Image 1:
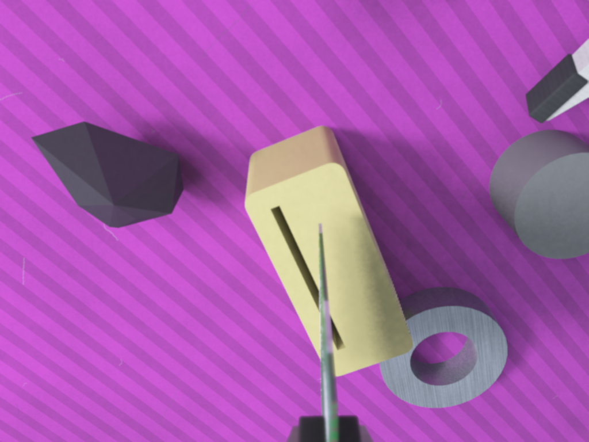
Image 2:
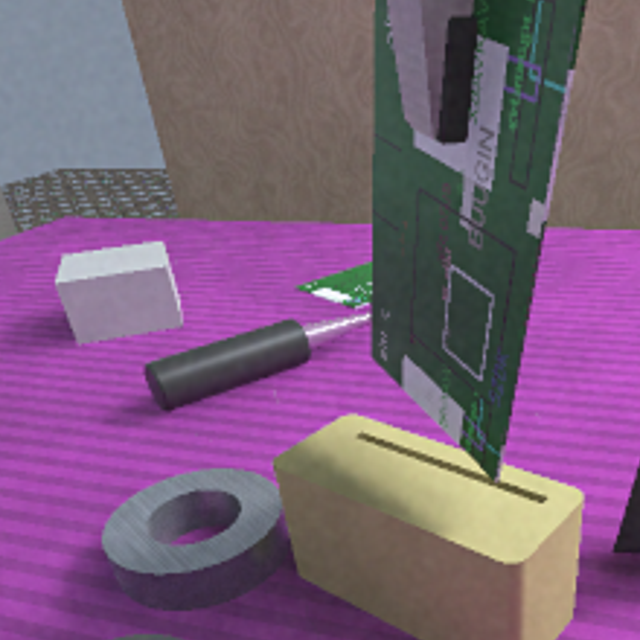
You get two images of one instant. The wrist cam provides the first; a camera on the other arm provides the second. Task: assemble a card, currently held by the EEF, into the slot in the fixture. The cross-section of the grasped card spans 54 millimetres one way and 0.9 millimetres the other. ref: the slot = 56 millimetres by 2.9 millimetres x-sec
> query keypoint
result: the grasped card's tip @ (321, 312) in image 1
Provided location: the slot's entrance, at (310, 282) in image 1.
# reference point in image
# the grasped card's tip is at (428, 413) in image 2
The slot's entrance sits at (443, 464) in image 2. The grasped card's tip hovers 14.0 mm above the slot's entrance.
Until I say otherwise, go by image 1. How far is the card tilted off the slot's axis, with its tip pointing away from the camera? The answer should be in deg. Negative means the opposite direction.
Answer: +10
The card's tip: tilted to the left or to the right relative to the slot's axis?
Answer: right
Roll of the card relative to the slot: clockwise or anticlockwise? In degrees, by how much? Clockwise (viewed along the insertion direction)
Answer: clockwise, 21°
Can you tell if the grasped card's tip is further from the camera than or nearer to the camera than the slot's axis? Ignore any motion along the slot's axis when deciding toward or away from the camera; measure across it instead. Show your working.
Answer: Image 1: tip at (321, 312), slot at (310, 282)
Image 2: tip at (428, 413), slot at (443, 464)
Let g be the gap along the axis, d the offset away from image 1's camera, and s the offset to the right in image 1
s ≈ 2.2 mm
In image 1 it looks 8.8 mm out along the axis: 0.53 g + 0.85 d - 0.01 s = 8.8
In image 2 it looks 11.9 mm out along the axis: 0.84 g + 0.43 d - 0.31 s = 11.9
Solving: g = 14.2 mm, d = 1.5 mm
Answer: further
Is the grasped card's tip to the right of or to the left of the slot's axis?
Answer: right
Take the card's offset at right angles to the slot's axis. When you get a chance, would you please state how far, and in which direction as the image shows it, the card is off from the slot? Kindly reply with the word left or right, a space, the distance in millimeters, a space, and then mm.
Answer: right 2.2 mm
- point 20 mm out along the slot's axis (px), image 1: (314, 320)
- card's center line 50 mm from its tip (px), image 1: (327, 416)
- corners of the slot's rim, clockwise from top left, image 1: (270, 209), (279, 205), (345, 347), (337, 350)
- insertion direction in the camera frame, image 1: [-0.04, -0.43, 0.90]
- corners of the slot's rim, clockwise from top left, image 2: (353, 436), (361, 432), (549, 497), (542, 504)
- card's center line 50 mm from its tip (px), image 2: (447, 181)
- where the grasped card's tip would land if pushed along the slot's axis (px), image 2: (432, 465)
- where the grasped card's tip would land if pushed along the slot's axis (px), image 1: (317, 286)
